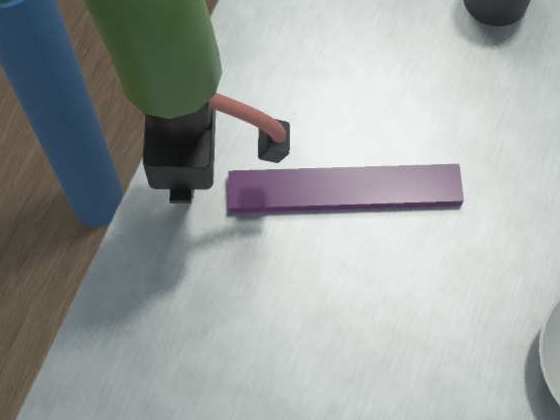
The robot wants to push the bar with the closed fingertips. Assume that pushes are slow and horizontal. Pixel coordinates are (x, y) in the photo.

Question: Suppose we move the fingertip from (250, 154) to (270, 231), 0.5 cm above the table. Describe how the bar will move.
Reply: It slides, and turns counterclockwise by about 30° (seen from above).
